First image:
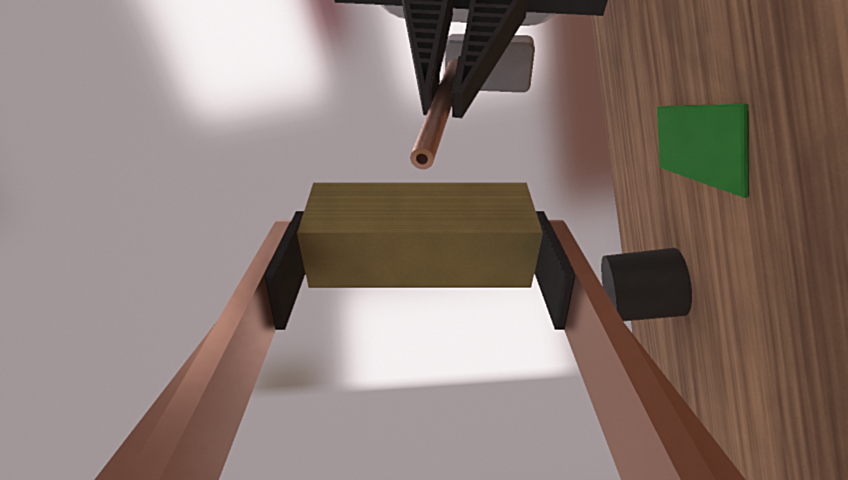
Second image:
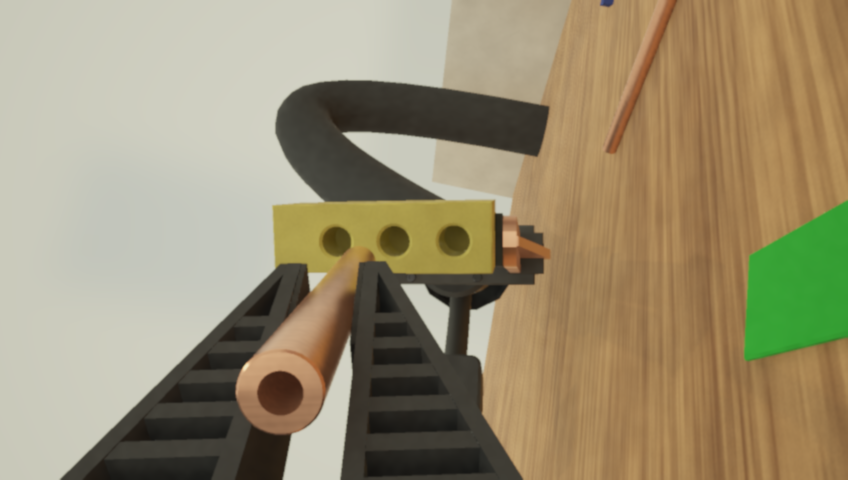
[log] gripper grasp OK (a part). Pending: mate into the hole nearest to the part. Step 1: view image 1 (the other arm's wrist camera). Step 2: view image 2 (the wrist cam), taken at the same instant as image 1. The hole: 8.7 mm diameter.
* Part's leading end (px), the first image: (421, 159)
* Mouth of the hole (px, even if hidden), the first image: (433, 206)
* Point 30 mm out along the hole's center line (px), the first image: (431, 157)
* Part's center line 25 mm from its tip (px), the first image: (434, 126)
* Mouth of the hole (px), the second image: (394, 241)
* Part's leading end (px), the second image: (358, 263)
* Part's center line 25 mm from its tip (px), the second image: (348, 280)
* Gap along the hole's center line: 24.0 mm
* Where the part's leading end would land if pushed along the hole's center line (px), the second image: (381, 251)
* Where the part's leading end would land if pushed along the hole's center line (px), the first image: (422, 198)

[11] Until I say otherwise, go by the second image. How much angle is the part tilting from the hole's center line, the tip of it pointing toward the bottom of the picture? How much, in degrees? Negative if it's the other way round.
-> -0.2

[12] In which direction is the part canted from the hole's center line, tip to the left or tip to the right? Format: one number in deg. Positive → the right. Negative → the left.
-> -10.8

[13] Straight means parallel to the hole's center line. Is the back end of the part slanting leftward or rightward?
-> It slants rightward.

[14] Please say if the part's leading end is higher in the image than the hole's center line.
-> No

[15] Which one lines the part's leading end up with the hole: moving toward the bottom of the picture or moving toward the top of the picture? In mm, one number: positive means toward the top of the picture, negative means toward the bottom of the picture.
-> 2.9

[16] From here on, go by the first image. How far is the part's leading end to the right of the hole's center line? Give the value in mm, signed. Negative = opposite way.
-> -3.4

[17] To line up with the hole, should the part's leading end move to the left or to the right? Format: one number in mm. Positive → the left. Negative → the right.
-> -3.4

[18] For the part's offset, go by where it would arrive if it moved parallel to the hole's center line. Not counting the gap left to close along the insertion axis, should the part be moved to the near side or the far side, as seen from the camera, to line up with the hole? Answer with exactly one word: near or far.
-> far

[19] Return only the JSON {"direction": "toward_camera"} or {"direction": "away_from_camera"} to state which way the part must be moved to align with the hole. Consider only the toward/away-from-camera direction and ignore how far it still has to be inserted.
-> {"direction": "away_from_camera"}
